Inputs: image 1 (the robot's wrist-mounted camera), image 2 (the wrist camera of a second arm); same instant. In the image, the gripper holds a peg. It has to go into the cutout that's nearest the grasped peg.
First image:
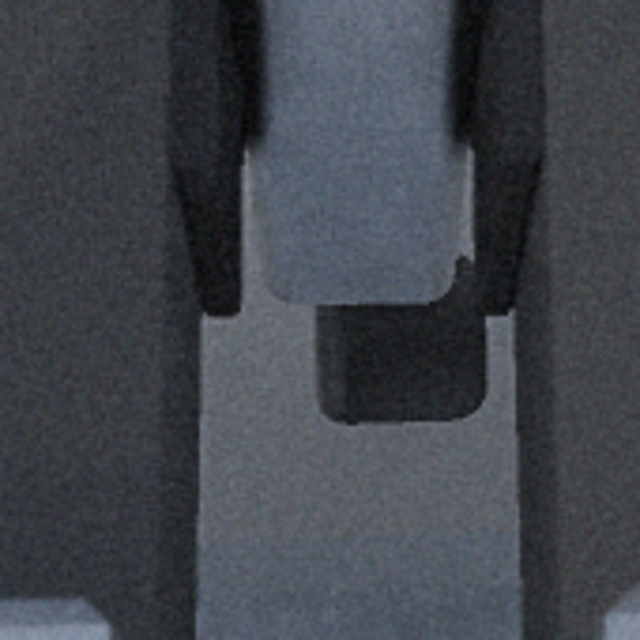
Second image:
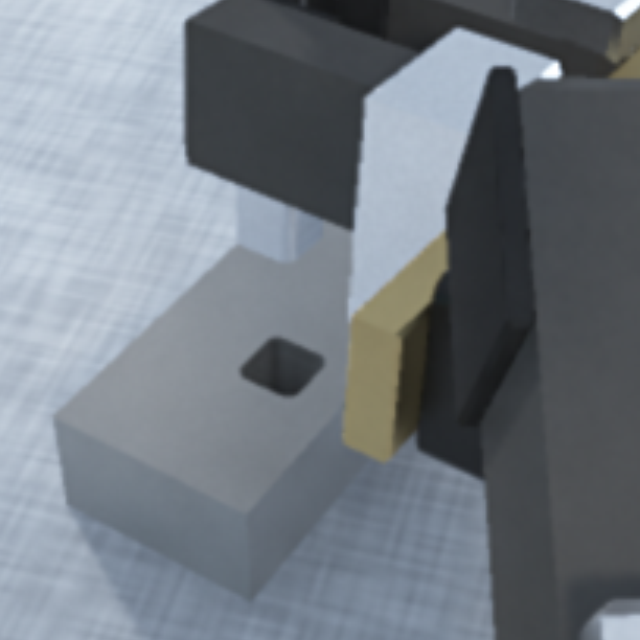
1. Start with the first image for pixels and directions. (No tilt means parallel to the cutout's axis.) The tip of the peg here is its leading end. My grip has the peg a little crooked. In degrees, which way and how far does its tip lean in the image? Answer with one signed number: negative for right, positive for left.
5°
